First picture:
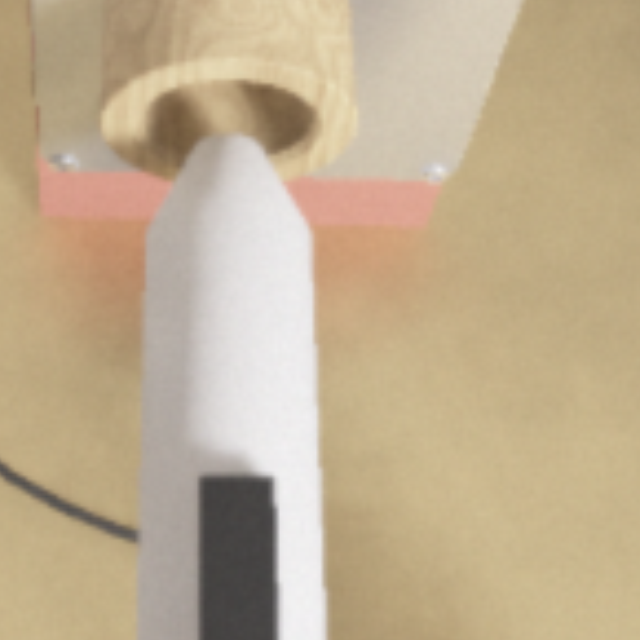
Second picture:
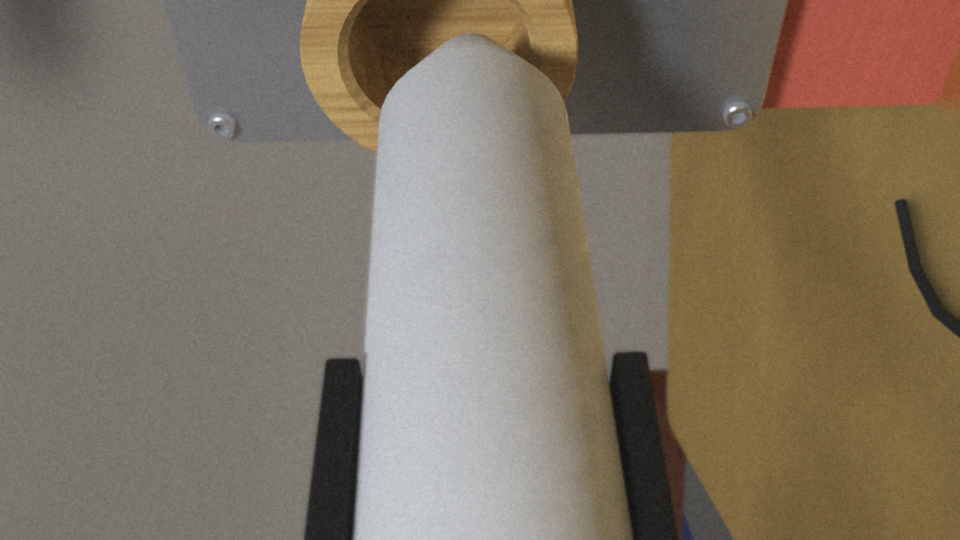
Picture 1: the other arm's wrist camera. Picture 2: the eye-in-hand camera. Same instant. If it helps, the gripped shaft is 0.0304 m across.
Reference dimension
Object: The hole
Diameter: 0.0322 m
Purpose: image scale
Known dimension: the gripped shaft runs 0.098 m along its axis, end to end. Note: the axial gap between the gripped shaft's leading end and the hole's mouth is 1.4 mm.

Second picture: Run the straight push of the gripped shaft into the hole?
Not yet. Shift the gripped shaft 5.4 mm to the left. Then push it straight in.
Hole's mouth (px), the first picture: (227, 128)
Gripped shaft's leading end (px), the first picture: (227, 149)
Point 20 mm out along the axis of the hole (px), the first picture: (229, 224)
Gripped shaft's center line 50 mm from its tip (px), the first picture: (229, 403)
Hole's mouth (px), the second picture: (439, 61)
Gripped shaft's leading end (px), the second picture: (470, 64)
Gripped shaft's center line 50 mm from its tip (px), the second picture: (480, 275)
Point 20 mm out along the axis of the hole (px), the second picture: (437, 133)
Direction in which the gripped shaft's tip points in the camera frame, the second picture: [-0.03, -0.73, 0.68]
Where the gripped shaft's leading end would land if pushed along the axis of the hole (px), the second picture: (470, 59)
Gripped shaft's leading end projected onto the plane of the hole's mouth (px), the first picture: (227, 143)
